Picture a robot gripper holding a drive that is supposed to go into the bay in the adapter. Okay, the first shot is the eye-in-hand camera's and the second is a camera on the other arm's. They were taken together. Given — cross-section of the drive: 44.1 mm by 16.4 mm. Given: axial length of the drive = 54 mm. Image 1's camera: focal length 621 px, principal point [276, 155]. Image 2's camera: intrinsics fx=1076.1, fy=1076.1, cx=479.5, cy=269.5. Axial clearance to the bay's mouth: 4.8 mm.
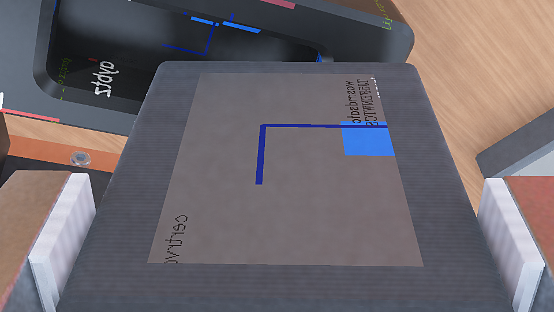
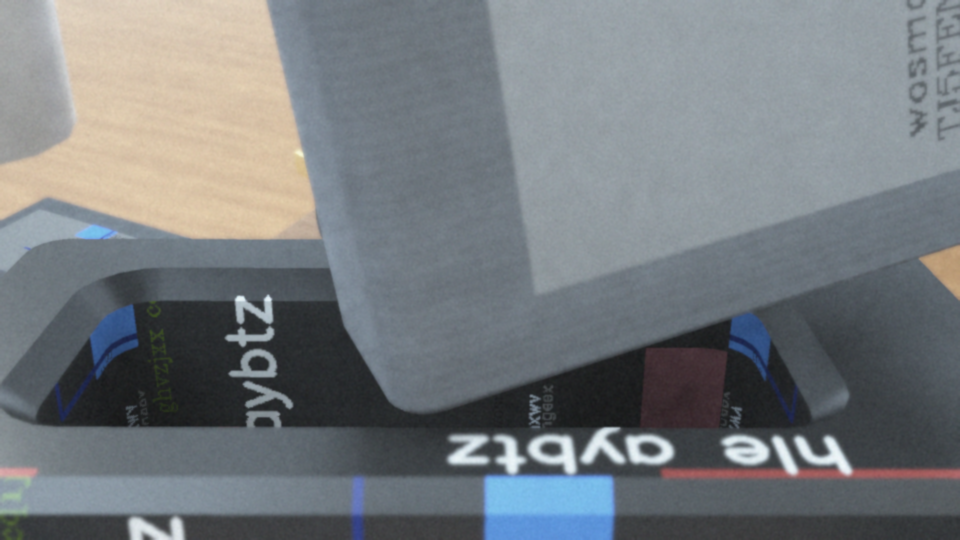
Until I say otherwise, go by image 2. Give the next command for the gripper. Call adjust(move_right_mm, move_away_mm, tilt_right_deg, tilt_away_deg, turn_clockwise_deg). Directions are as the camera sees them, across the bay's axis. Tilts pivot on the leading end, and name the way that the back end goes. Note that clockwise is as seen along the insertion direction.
adjust(-17.1, -2.2, 10, -1, 19)
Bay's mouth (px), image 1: [188, 71]
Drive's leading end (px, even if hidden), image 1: [286, 104]
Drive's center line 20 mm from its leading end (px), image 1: [286, 168]
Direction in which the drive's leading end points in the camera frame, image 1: [0.02, -0.54, 0.84]
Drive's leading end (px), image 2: [702, 264]
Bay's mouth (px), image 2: [428, 336]
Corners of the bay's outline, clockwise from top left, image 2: [112, 277], [753, 279], [831, 411], [11, 409]
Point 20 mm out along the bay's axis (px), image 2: [424, 21]
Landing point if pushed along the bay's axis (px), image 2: [695, 332]
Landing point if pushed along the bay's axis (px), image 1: [282, 89]
